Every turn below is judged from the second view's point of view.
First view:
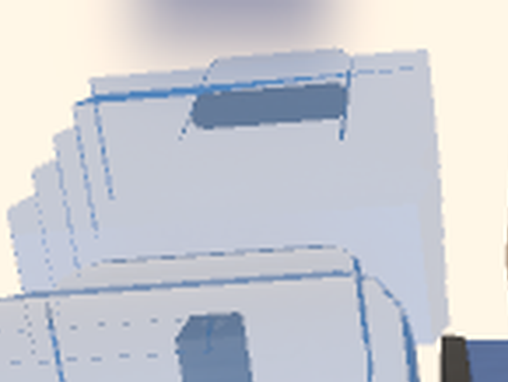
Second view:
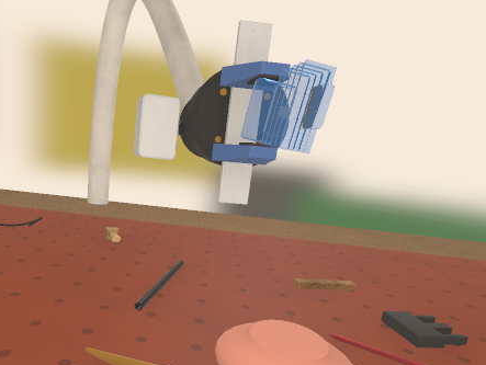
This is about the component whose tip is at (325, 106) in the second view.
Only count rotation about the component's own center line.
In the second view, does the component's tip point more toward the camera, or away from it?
toward
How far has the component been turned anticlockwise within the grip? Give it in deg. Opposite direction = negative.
-8
